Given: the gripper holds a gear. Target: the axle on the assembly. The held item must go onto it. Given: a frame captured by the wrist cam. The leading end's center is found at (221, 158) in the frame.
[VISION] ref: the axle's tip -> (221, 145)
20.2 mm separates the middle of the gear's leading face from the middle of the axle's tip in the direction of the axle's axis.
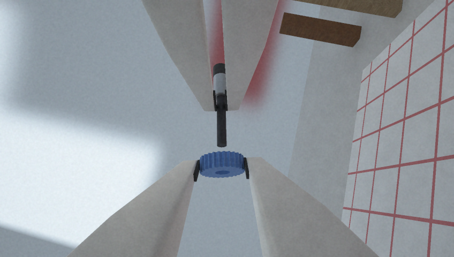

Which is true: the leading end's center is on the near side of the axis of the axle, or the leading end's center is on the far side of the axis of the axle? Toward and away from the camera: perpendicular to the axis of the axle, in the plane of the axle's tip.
Near side
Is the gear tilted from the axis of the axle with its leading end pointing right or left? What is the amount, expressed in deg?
Left, 2°
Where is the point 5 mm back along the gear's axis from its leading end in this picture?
(222, 167)
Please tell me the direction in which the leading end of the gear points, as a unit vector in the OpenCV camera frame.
[-0.05, -0.91, 0.40]
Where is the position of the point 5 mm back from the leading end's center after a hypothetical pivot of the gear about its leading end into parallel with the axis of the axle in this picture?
(221, 166)
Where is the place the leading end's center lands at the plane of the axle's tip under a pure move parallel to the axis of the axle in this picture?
(221, 125)
